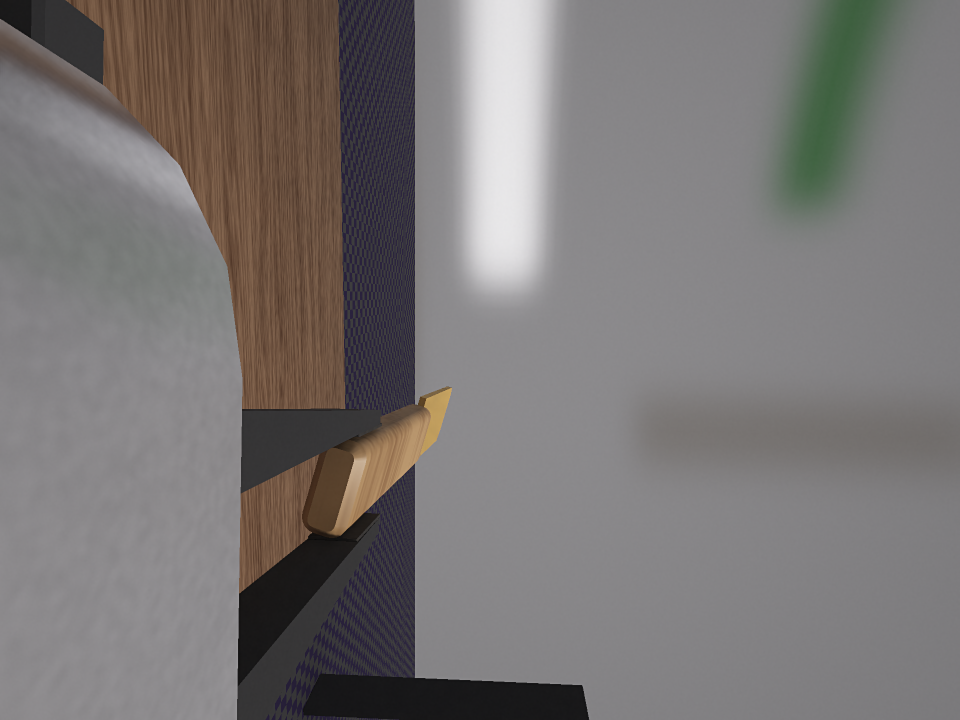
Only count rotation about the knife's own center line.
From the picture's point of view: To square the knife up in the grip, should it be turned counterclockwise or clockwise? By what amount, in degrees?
Counterclockwise, 16 deg
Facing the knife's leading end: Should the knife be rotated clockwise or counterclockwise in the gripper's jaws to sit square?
Clockwise
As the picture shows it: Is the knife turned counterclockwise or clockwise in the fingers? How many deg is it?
Clockwise, 16 deg
